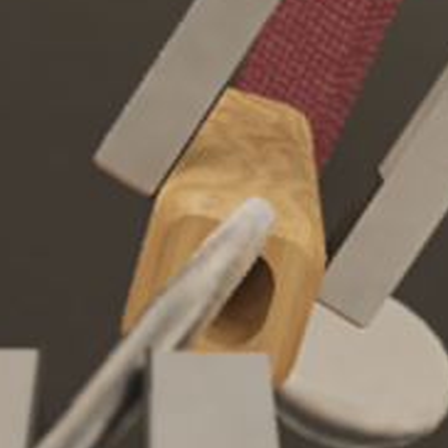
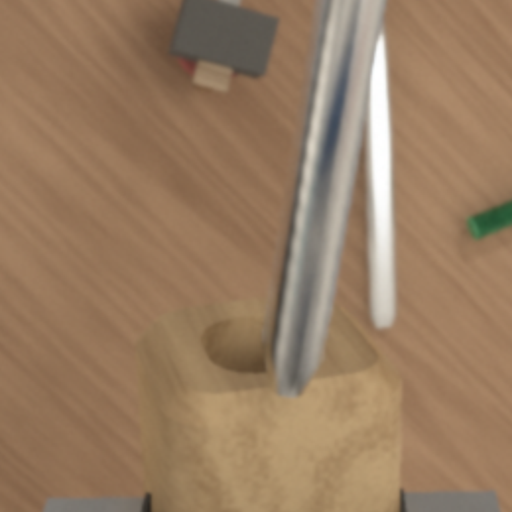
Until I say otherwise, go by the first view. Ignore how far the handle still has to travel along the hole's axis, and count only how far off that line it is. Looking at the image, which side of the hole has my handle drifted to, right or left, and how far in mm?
Right, 2.2 mm

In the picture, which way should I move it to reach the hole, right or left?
left

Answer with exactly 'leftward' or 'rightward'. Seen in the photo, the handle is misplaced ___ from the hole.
rightward

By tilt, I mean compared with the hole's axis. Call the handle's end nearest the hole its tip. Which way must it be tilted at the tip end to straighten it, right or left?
left

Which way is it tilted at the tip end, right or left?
right

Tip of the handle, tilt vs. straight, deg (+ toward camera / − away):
-3°

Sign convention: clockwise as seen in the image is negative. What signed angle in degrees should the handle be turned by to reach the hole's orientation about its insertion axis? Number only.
7

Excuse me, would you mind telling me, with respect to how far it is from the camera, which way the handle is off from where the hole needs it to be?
Too near the camera

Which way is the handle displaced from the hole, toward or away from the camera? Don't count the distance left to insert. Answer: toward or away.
toward
